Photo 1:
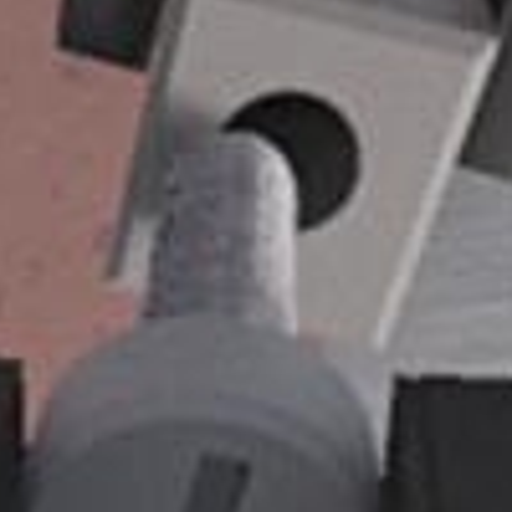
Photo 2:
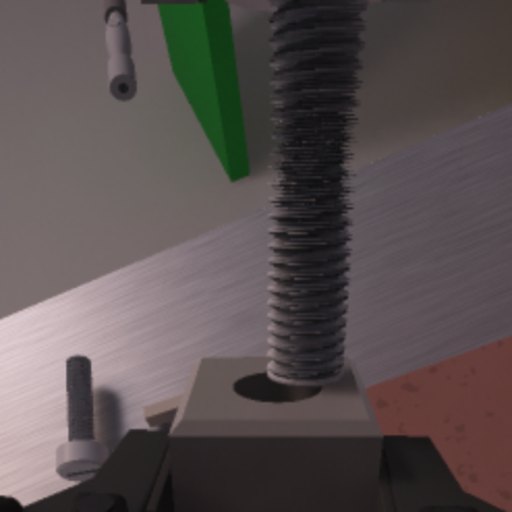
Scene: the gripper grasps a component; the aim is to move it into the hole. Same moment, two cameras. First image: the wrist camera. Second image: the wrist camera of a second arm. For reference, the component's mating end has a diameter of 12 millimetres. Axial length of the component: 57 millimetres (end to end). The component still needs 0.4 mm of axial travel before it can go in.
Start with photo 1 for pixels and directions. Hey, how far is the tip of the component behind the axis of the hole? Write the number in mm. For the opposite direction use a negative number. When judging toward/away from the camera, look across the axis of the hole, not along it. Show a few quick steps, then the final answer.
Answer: Photo 1: leading end at (228, 192), hole at (285, 164)
Photo 2: leading end at (305, 375), hole at (277, 386)
Let g be the gap along the axis, d the offset away from photo 1's camera, and s the offset to the right in photo 1
s ≈ -4.9 mm
In photo 1 it looks 2.3 mm out along the axis: 0.35 g + 0.94 d + 0.05 s = 2.3
In photo 2 it looks 1.6 mm out along the axis: 0.94 g + 0.33 d - 0.08 s = 1.6
Solving: g = 0.4 mm, d = 2.6 mm
=> 2.6
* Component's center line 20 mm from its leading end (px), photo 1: (218, 291)
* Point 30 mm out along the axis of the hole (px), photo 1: (282, 311)
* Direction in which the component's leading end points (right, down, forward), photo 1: [0.13, -0.59, 0.79]
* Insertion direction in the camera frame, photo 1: [0.13, -0.57, 0.81]
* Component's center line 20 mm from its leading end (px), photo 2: (310, 234)
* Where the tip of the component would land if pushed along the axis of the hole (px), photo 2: (304, 378)
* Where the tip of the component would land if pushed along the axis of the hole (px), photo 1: (228, 190)
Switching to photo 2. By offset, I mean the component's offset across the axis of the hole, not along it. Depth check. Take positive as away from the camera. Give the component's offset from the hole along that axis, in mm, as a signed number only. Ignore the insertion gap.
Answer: +3.7
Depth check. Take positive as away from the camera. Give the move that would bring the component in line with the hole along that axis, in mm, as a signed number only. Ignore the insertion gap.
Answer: -3.7
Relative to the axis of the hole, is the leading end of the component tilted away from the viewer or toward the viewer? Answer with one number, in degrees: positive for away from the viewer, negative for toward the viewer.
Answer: -1
